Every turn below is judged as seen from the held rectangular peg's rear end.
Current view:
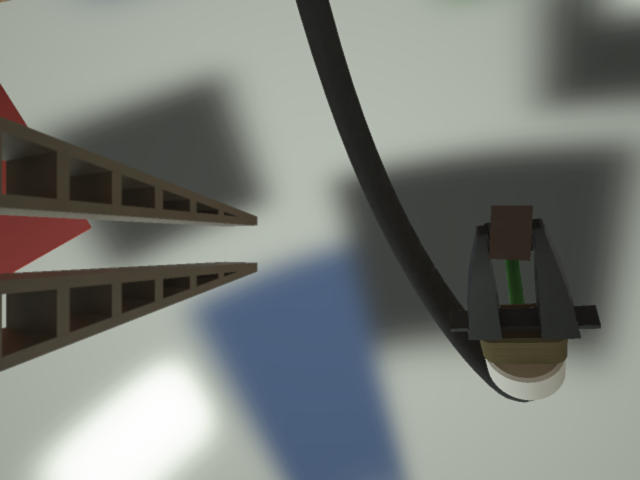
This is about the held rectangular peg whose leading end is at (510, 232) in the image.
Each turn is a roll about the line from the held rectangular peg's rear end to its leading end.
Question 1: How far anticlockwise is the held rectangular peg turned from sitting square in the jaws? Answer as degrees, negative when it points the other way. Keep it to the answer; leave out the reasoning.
9
